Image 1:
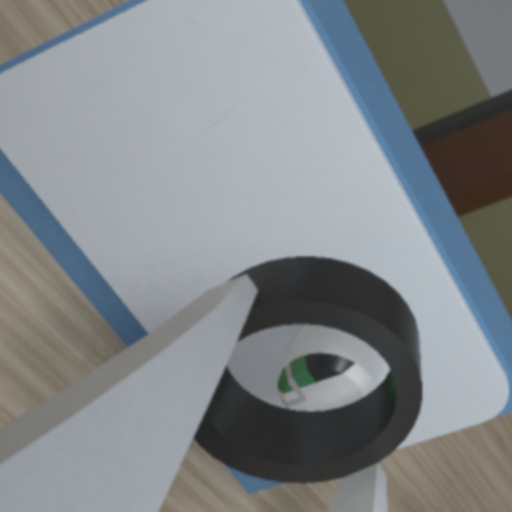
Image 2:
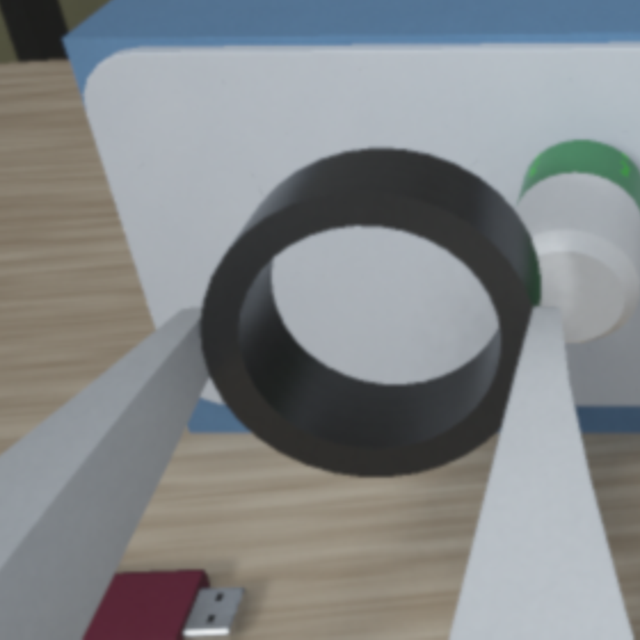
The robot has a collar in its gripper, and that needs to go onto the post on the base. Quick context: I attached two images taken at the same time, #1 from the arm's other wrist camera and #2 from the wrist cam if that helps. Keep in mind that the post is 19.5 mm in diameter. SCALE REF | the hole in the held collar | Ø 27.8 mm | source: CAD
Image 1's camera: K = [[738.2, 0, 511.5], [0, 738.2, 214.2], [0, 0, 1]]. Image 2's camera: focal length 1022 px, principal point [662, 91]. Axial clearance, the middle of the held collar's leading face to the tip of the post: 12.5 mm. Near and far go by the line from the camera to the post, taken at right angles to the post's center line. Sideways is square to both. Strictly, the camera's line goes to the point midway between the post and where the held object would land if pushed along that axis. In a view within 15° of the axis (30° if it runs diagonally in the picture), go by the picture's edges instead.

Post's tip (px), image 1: [324, 399]
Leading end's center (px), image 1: [310, 347]
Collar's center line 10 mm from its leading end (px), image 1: [304, 388]
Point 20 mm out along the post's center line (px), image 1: [294, 480]
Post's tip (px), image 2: [567, 297]
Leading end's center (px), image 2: [391, 285]
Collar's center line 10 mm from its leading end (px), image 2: [375, 330]
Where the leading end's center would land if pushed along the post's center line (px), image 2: [416, 224]
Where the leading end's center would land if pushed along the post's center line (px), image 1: [329, 304]

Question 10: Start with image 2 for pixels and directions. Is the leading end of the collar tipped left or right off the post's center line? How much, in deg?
Left, 2 degrees

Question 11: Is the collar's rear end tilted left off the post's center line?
No

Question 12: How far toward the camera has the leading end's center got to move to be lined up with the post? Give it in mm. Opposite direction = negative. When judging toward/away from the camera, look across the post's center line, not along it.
-5.8

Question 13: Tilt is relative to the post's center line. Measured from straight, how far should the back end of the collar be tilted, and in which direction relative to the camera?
10°, away from the camera

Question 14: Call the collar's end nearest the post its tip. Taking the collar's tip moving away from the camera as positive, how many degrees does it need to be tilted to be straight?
-10°

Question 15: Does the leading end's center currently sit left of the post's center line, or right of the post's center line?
Left

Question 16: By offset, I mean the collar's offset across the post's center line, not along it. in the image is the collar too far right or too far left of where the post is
too far left
